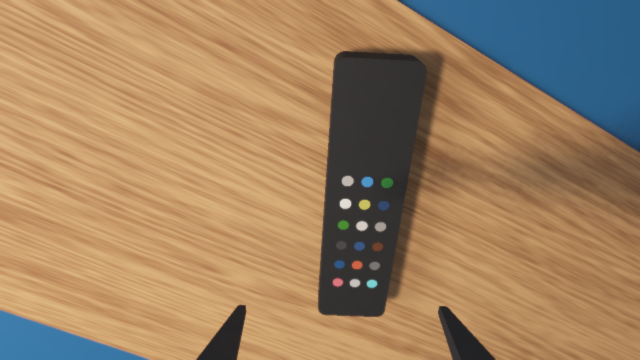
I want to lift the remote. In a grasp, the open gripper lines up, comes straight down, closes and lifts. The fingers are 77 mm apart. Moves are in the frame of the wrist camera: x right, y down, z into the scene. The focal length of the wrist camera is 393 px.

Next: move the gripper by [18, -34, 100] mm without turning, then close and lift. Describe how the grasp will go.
It's held firmly, and lifts cleanly.

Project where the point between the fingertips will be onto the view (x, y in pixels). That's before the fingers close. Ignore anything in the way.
[360, 206]

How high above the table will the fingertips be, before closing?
10 mm
